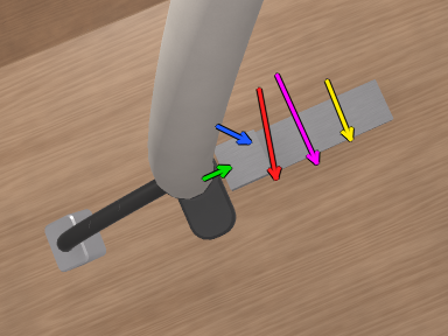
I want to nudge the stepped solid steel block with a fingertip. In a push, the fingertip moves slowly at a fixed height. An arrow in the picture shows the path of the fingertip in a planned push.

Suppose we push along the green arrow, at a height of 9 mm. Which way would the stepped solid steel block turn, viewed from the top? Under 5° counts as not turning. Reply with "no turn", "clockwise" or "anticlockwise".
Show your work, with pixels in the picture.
The push goes from [204, 178] to [229, 167].
In the picture, it goes mostly right.
The center of mass is at [282, 144].
The push's line passes through the center of mass.
Pushing right, through the center of mass, slides it with almost no turn.
Answer: no turn
